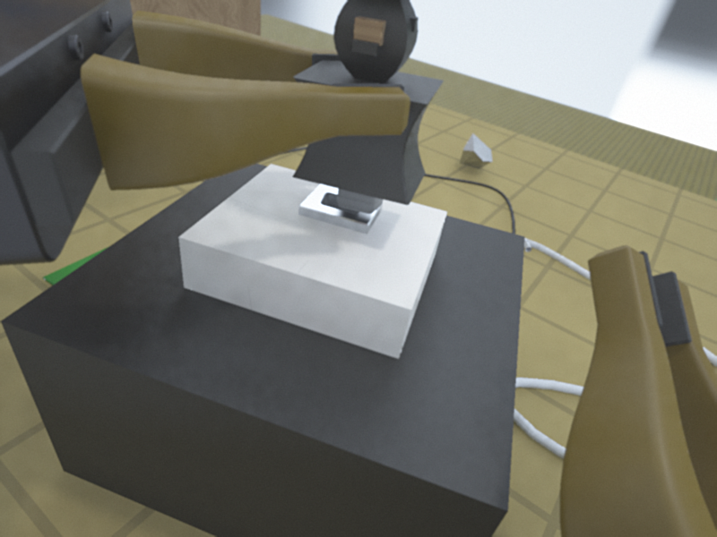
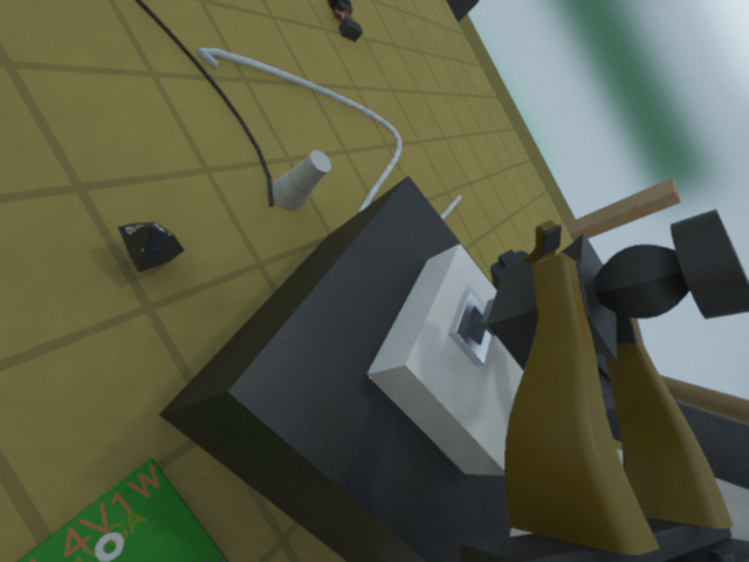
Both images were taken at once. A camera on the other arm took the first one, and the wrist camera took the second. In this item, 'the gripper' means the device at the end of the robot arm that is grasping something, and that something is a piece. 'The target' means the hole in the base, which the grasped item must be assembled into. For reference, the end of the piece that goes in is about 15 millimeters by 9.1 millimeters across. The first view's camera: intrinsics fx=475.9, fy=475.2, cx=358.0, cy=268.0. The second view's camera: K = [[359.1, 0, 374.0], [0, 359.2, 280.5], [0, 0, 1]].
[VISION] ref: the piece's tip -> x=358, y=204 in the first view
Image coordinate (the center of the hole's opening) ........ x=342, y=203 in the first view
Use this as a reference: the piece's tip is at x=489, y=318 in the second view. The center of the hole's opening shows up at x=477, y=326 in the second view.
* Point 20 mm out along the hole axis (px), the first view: x=349, y=148
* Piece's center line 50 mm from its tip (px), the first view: x=375, y=44
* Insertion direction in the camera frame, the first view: [-0.13, 0.80, 0.59]
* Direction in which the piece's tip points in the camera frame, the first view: [-0.10, 0.79, 0.60]
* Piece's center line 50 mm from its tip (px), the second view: x=631, y=282
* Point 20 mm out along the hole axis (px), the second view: x=523, y=312
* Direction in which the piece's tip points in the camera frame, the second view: [-0.65, 0.30, 0.70]
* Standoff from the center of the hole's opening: 2.7 mm
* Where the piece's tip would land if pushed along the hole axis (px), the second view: x=484, y=320
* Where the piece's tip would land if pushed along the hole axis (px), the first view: x=357, y=211
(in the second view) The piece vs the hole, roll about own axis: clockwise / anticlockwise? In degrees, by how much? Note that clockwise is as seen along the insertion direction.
Clockwise, 0.3°
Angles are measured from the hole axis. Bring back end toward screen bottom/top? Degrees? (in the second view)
Toward screen top, 2.2°
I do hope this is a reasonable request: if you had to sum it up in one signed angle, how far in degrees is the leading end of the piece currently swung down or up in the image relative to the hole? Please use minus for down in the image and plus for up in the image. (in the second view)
+2.2°
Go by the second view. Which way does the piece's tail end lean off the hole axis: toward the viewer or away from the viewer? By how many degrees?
Toward, 0.7°
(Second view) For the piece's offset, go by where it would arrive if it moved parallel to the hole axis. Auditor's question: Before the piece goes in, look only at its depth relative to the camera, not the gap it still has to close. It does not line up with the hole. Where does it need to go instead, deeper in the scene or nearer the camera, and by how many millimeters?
Nearer the camera, 6.7 mm
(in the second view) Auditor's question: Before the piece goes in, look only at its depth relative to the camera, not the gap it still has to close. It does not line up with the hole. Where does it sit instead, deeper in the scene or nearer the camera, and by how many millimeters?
Deeper in the scene, 6.7 mm
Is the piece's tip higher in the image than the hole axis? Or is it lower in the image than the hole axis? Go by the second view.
Higher
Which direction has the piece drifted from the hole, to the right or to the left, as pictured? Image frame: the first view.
It has drifted to the right.
